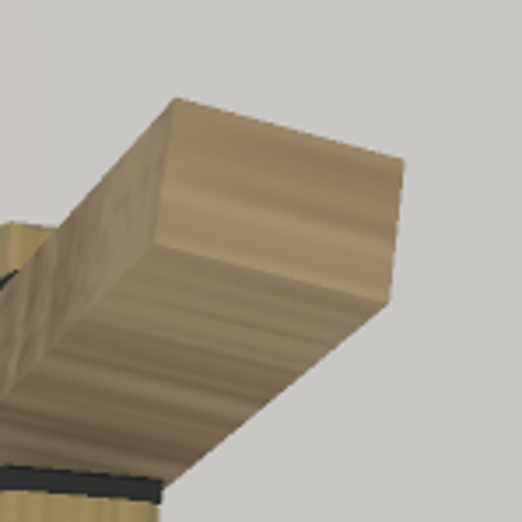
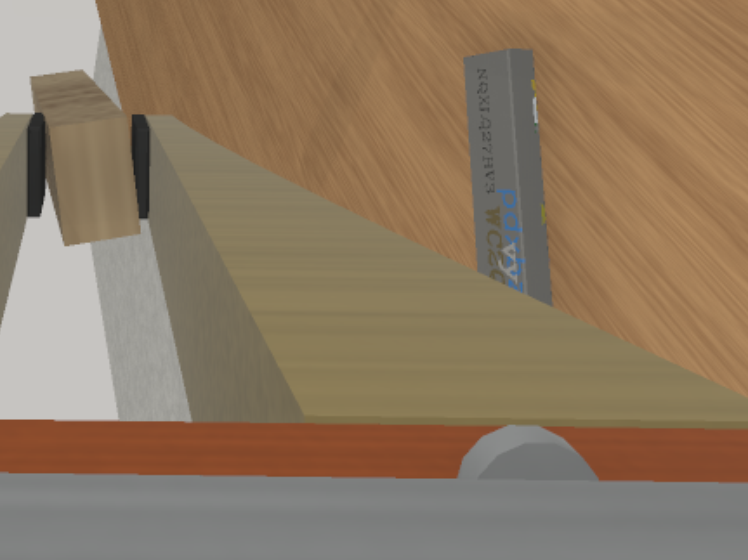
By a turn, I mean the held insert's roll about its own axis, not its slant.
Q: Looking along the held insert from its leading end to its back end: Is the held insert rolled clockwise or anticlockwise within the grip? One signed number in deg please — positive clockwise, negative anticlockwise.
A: 8

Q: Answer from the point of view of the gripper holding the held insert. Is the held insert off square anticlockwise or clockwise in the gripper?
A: Anticlockwise

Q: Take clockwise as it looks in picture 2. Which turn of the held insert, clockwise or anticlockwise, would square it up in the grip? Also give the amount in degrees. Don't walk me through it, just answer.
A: Clockwise, 8 degrees

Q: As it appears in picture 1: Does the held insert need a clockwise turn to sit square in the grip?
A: No
